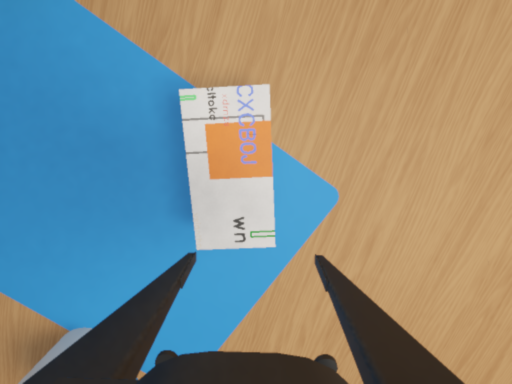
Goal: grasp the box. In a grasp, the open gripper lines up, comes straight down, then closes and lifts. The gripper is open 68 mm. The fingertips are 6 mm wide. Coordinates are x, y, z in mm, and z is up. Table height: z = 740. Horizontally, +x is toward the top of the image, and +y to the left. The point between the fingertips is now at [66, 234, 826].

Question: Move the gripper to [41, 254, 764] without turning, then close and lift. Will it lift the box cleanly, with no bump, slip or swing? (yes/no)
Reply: no

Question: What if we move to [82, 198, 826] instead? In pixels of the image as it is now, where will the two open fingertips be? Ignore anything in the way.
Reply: [259, 230] and [381, 232]

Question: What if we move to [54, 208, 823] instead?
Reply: [241, 273] and [356, 275]

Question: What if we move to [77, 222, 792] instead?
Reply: [224, 218] and [322, 220]

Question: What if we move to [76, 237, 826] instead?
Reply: [190, 241] and [309, 243]

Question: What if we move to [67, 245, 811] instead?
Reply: [184, 243] and [291, 245]

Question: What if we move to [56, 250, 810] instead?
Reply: [177, 258] and [282, 260]

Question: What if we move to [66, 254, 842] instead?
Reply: [150, 269] and [281, 272]

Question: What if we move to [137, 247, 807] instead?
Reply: [175, 130] and [291, 131]
